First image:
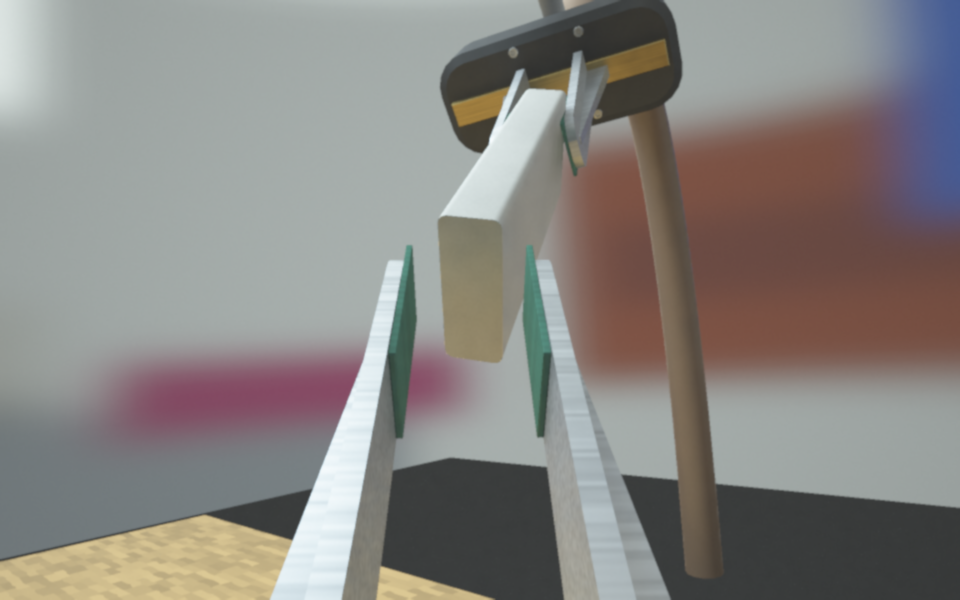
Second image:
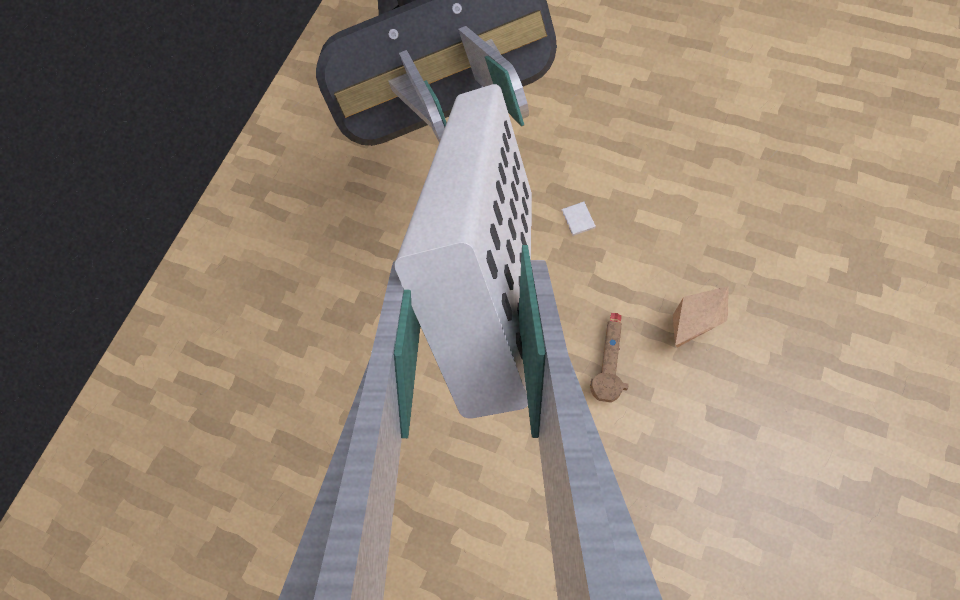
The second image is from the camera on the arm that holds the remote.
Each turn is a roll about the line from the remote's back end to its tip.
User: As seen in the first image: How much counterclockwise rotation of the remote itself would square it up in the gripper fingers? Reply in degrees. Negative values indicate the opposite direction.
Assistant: 18
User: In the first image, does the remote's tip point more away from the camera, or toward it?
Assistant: Toward
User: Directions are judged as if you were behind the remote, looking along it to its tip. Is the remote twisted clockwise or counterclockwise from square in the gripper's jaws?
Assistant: Counterclockwise
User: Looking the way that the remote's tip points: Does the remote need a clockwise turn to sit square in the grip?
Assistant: Yes
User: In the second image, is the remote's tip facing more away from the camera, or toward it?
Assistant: Away
